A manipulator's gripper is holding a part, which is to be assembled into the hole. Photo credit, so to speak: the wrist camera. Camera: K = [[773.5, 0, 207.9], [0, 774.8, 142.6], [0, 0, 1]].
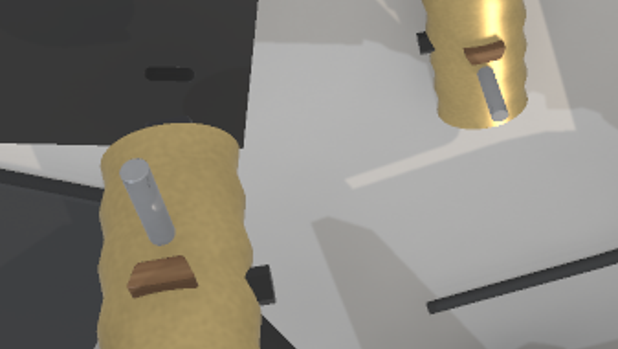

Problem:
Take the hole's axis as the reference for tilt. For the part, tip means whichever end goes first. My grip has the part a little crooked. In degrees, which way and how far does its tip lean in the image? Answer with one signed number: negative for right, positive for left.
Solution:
4°

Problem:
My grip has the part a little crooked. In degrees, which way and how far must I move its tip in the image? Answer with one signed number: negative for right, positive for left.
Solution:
-4°

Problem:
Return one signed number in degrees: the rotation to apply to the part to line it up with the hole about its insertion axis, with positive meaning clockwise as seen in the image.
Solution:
13
